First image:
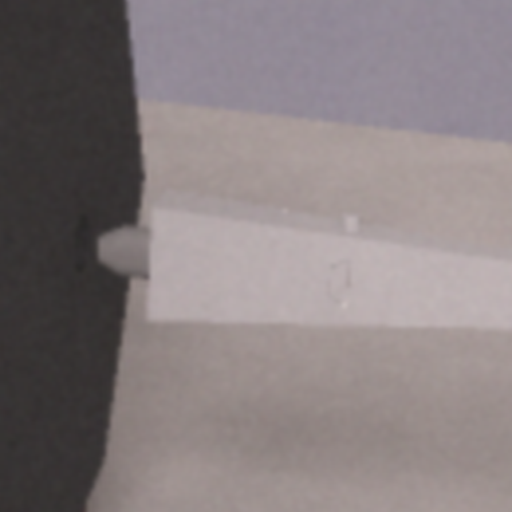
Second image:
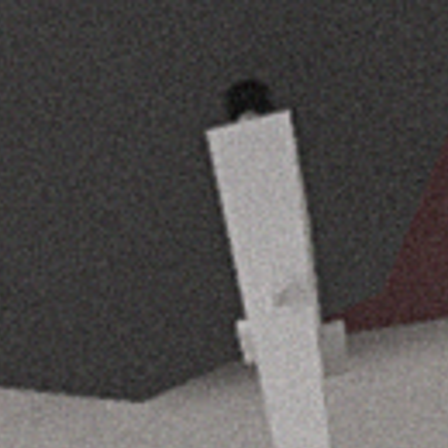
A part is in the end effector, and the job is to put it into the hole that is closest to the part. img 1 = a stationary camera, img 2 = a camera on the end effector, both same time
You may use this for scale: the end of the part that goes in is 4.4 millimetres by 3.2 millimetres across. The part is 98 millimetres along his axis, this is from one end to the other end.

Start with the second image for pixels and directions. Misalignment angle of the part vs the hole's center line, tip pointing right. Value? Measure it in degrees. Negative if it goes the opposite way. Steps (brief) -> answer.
Tip at [250, 123]
20 mm back along its center line: [283, 319]
If it were straight, that would be at [259, 321]
The difference has a component of 23.9 px right
At about 13.44 px/mm, that's 23.9 / 13.44 = 1.8 mm
Its tail end leans asin(1.8 / 20) = 5° that way, so its tip points left
So: -5

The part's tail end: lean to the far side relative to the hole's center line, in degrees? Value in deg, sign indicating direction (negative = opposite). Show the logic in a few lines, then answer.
If it were straight, the part would be seen about 43° from end-on
It's seen about 43° from end-on
Its tail end leans 43 - 43 = 0°
So: 0

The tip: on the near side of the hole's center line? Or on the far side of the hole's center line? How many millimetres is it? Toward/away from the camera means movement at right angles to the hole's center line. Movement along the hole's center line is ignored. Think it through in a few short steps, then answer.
The second image: tip at [250, 123], hole at [249, 105]
The first image: tip at [100, 248], hole at [82, 243]
Let g be the gap along the axis, d the offset away from the second image's camera, and s the offset to the right in the second image
s ≈ 0.1 mm
In the second image it looks 1.3 mm out along the axis: 0.67 g + 0.74 d = 1.3
In the first image it looks 1.6 mm out along the axis: 0.95 g + 0.05 d + 0.29 s = 1.6
Solving: g = 1.6 mm, d = 0.3 mm
So: 0.3 mm to the far side

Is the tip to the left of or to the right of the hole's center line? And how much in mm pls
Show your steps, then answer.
Tip at [250, 123], hole at [249, 105]
Gap along the axis ≈ 1.6 mm
Pushed straight in, it lands at [250, 108]
Its miss has a component of 0.6 px right
Scale that way ≈ 12.58 px/mm
Offset = 0.6 / 12.58 = 0.0 mm
So: 0.0 mm
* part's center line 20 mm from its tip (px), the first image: [330, 271]
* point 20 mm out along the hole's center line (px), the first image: [307, 269]
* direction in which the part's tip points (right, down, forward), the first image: [-0.97, -0.10, 0.21]
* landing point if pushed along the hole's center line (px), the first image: [82, 246]
